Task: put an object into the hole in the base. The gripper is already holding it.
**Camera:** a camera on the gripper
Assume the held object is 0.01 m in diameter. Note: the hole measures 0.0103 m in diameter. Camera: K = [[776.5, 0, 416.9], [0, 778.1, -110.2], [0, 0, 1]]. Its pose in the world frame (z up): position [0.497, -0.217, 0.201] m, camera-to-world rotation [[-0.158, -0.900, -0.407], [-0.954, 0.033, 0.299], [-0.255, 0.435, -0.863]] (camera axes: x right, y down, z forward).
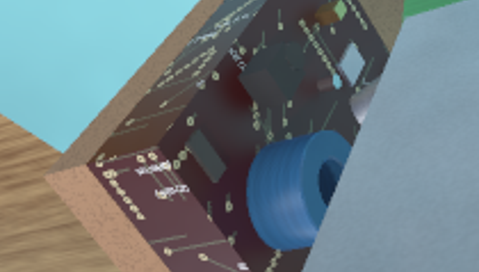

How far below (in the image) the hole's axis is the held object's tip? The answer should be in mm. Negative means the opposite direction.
-12

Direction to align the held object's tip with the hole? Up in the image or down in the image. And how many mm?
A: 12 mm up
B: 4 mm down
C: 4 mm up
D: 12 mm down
D

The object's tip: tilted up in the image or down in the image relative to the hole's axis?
Down

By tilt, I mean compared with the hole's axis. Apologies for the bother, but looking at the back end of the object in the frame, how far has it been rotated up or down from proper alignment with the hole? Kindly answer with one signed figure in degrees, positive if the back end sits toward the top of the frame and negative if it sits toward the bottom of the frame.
+20°

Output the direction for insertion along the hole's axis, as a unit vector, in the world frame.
[-0.33, 0.94, 0.00]

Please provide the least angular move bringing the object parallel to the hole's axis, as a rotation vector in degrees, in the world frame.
[-17, -6, -11]

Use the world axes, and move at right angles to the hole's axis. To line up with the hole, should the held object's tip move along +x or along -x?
-x

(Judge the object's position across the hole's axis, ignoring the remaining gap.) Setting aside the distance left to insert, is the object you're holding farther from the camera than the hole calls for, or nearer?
Farther

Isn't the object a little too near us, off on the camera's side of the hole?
No

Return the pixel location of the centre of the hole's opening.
(334, 183)

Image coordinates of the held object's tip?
(365, 115)

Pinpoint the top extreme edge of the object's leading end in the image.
(354, 95)

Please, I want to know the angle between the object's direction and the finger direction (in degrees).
96 degrees

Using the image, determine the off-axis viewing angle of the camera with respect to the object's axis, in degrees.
67 degrees

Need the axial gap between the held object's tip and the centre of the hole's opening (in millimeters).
8 mm

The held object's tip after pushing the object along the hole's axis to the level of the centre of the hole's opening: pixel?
(335, 122)
